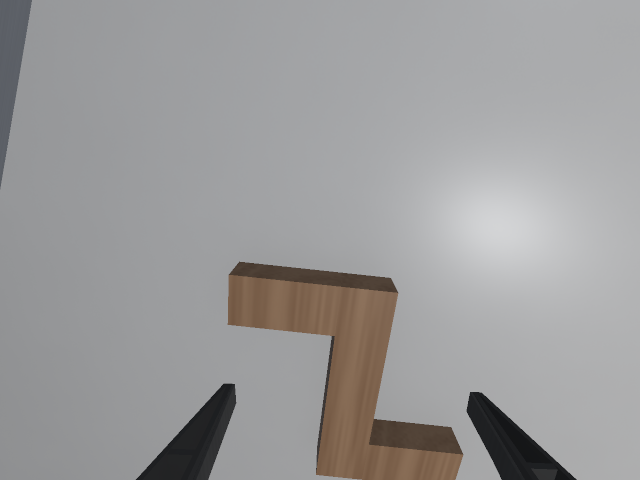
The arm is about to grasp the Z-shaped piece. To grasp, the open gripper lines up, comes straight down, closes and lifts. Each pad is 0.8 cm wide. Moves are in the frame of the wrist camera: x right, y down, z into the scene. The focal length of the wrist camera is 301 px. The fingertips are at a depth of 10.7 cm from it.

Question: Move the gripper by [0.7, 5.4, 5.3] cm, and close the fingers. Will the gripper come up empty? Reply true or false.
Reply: true

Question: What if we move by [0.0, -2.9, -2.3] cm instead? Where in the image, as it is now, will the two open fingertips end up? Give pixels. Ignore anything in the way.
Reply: [212, 330] and [509, 340]

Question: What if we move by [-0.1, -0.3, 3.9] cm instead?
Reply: [256, 346] and [427, 351]

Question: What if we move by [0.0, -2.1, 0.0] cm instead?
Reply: [235, 334] and [467, 342]
